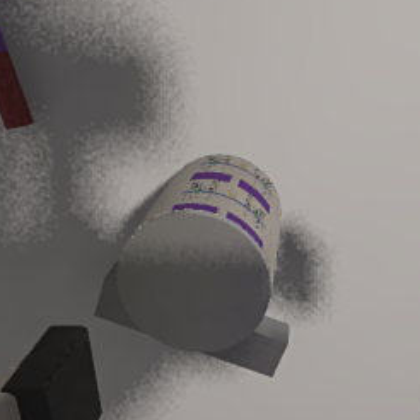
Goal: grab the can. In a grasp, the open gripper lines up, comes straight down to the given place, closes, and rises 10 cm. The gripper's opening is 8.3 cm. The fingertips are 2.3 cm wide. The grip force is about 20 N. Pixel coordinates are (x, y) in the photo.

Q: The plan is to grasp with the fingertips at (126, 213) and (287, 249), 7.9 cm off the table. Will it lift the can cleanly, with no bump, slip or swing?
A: Yes.
